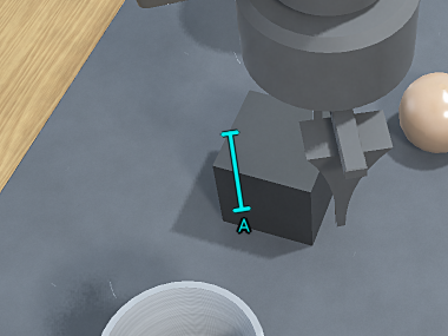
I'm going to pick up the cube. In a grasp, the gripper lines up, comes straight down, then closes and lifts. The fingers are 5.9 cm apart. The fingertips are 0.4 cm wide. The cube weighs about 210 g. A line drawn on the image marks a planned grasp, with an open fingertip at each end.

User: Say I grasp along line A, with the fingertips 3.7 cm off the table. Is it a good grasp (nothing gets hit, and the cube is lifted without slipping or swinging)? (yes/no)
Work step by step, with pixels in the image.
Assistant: Open fingertips: (230, 133) and (241, 209)
Way in: clear.
The fingers overlap it by 2.4 cm from their tips.
They meet a corner or a slope.
That's too steep for friction to hold.
Answer: no
